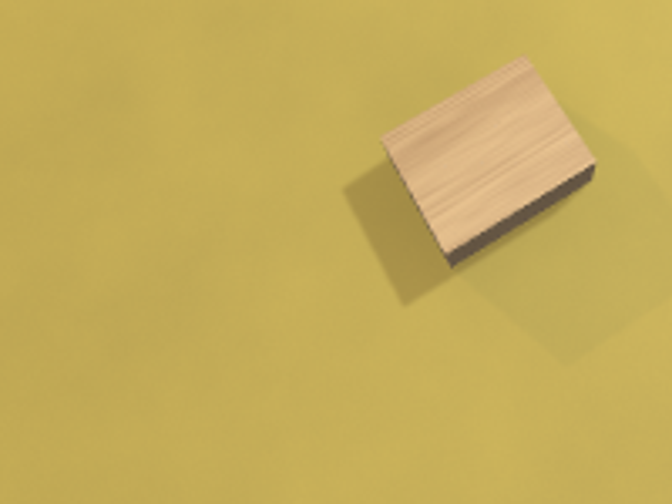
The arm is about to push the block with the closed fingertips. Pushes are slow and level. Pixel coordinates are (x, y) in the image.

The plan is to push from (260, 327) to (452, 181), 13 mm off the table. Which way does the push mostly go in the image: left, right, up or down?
right

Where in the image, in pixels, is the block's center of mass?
(488, 159)

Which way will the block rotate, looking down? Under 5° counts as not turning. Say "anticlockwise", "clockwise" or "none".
none
